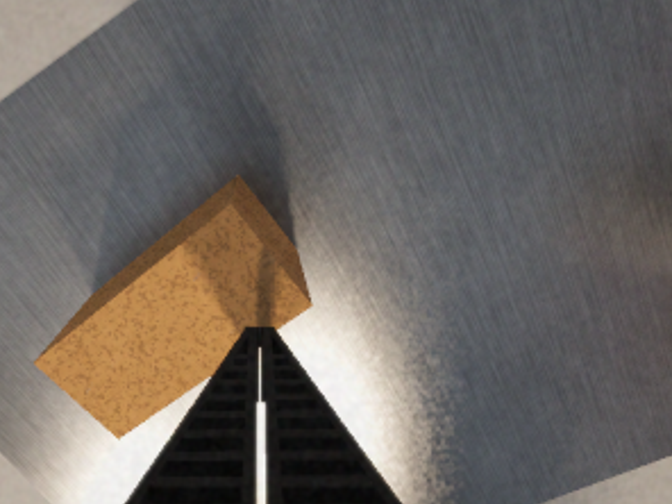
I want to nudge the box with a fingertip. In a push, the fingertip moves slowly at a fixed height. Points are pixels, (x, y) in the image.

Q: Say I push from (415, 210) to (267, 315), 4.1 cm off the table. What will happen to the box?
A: It slides, and turns clockwise by about 15° (seen from above).
